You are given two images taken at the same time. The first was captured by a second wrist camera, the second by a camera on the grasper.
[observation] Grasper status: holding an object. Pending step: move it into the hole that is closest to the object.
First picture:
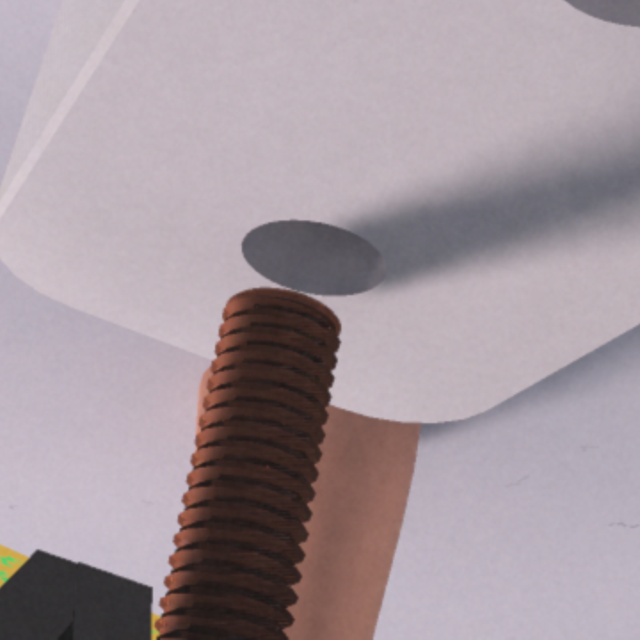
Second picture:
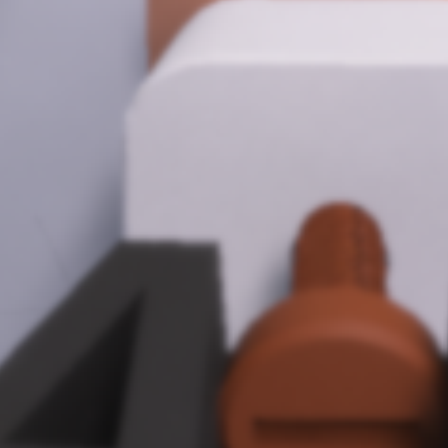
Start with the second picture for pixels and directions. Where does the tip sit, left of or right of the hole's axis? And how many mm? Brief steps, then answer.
Tip at (339, 240), hole at (338, 263)
Gap along the axis ≈ 2.1 mm
Pushed straight in, it lands at (339, 230)
Its miss has a component of 0.6 px right
Scale that way ≈ 14.53 px/mm
Offset = 0.6 / 14.53 = 0.0 mm
Answer: 0.0 mm
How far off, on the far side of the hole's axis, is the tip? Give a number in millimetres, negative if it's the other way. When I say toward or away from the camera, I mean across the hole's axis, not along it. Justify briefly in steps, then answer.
The second picture: tip at (339, 240), hole at (338, 263)
The first picture: tip at (283, 315), hole at (313, 259)
Let g be the gap along the axis, d the offset away from the second picture's camera, and s the offset to the right in the second picture
s ≈ 0.0 mm
In the second picture it looks -1.6 mm out along the axis: 0.35 g + 0.94 d = -1.6
In the first picture it looks 3.0 mm out along the axis: 0.87 g - 0.46 d - 0.18 s = 3.0
Solving: g = 2.1 mm, d = -2.5 mm
Answer: -2.5
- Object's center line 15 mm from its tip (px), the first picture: (225, 618)
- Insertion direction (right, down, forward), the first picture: [0.22, -0.80, 0.55]
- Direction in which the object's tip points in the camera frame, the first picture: [0.22, -0.80, 0.55]
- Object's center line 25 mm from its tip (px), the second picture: (336, 408)
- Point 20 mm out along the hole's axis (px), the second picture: (336, 389)
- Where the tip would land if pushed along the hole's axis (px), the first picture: (290, 278)
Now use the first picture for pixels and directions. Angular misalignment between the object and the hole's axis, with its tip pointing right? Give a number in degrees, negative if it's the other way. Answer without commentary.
0
